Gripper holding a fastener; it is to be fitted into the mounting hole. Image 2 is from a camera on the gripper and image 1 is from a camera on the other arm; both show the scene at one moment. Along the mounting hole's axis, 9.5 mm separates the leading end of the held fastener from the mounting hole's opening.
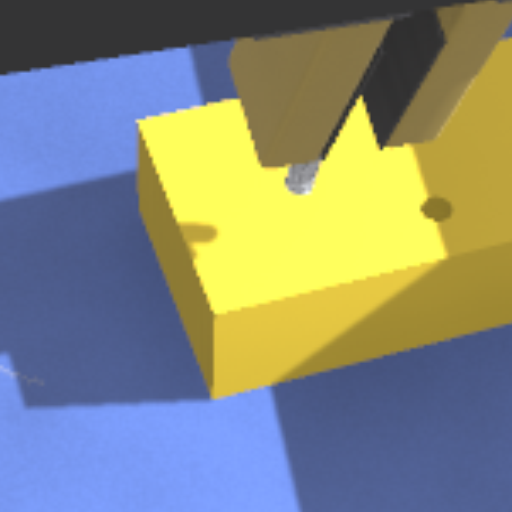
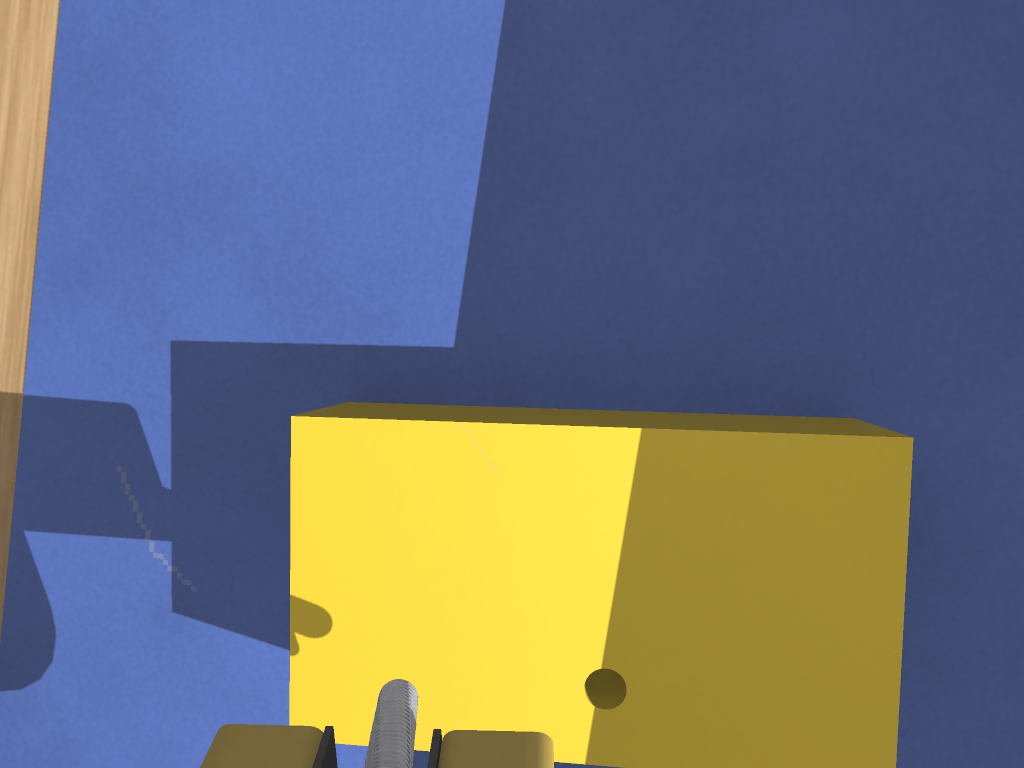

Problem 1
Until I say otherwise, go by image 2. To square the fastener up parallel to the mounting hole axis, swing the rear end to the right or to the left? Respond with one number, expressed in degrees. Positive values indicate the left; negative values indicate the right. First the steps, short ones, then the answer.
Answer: Tip at [398, 697]
10 mm back along its center line: [390, 751]
If it were straight, that would be at [368, 750]
The difference has a component of 21.7 px to the right
At about 11.57 px/mm, that's 21.7 / 11.57 = 1.9 mm
Its rear end leans asin(1.9 / 10) = 11° that way, so its tip points to the left
So: 11
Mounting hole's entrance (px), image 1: [436, 209]
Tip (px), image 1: [298, 185]
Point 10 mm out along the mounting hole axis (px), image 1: [443, 160]
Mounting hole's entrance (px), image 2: [605, 689]
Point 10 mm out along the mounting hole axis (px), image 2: [605, 735]
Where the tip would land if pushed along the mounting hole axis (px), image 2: [420, 658]
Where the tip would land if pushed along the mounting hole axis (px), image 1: [295, 231]

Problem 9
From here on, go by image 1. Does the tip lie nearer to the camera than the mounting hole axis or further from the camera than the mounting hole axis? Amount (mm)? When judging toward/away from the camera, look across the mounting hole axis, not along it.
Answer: 6.8 mm nearer

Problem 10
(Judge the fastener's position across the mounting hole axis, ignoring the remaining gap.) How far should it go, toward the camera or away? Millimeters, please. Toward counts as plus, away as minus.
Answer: -6.8 mm
